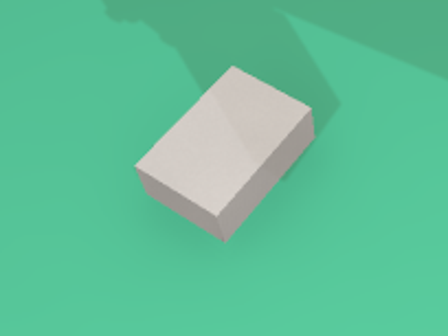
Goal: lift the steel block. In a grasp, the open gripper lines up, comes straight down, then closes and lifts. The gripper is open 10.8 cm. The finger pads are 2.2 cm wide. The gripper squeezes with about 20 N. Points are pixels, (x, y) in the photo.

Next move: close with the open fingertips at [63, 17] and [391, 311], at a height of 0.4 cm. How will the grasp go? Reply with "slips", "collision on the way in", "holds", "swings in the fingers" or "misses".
holds
